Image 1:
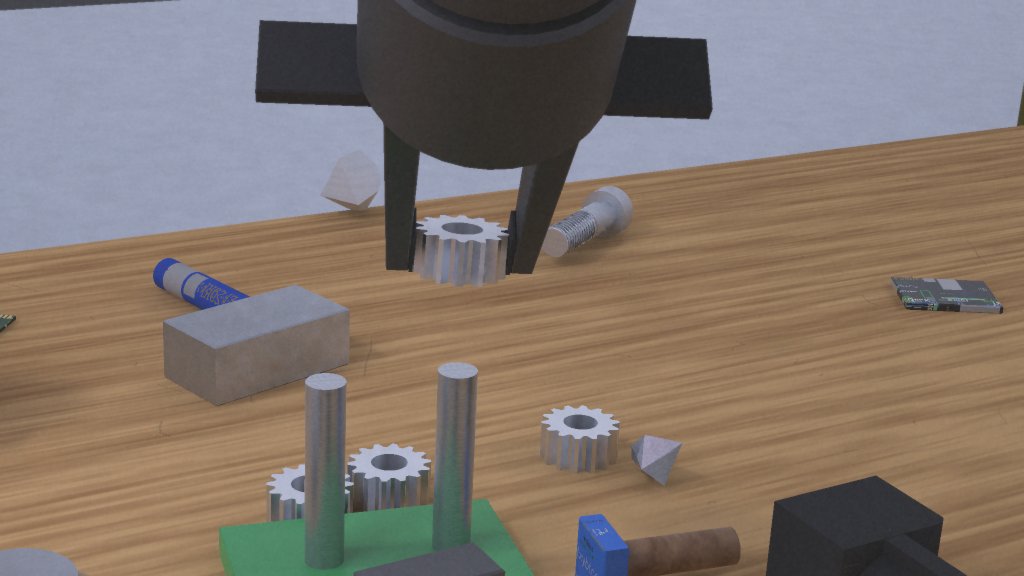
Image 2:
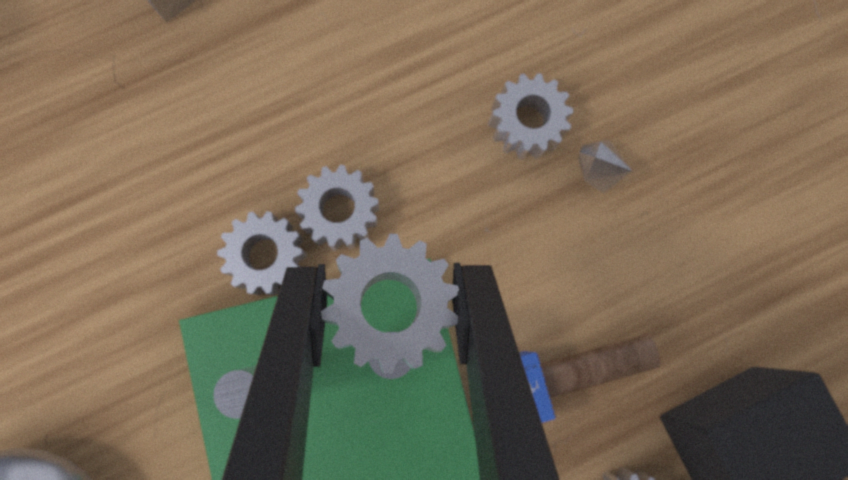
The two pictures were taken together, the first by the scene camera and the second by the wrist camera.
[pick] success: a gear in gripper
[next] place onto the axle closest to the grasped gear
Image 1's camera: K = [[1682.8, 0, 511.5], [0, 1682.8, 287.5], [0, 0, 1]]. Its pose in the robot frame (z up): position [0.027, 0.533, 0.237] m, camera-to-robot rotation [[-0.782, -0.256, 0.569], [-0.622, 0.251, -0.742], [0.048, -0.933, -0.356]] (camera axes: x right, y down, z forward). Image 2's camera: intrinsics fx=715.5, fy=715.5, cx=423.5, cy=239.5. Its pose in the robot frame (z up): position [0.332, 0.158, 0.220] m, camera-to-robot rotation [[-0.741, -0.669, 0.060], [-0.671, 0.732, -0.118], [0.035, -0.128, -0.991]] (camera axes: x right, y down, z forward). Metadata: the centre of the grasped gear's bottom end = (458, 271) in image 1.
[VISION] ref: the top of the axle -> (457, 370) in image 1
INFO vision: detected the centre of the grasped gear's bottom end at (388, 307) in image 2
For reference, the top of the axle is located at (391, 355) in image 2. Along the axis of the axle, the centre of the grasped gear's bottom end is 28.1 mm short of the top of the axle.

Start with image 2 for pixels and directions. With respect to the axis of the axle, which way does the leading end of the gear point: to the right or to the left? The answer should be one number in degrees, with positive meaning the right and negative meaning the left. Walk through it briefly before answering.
Leading end at (388, 307)
10 mm back along its center line: (390, 304)
If it were straight, that would be at (388, 306)
The difference has a component of 2.0 px to the right
At about 4.65 px/mm, that's 2.0 / 4.65 = 0.4 mm
Its rear end leans asin(0.4 / 10) = 2° that way, so its leading end points to the left
Answer: -2

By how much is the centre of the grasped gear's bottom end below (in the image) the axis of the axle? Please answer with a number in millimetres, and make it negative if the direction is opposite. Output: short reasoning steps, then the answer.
Leading end at (388, 307), axle at (391, 355)
Gap along the axis ≈ 28.1 mm
Pushed straight on, it lands at (390, 311)
Its miss has a component of 44.0 px toward the top of the picture
Scale that way ≈ 3.77 px/mm
Offset = 44.0 / 3.77 = 11.7 mm
Answer: -11.7

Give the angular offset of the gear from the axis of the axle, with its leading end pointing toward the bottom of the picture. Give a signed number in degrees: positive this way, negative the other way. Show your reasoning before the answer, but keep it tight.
Leading end at (388, 307)
10 mm back along its center line: (390, 304)
If it were straight, that would be at (388, 306)
The difference has a component of 2.0 px toward the top of the picture
At about 4.66 px/mm, that's 2.0 / 4.66 = 0.4 mm
Its rear end leans asin(0.4 / 10) = 2° that way, so its leading end points toward the bottom of the picture
Answer: +2
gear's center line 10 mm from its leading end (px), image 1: (461, 241)
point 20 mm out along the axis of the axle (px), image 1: (460, 310)
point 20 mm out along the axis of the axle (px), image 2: (390, 357)
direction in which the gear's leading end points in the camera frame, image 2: [-0.08, 0.17, 0.98]
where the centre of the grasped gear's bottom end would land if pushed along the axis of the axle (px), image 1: (455, 355)
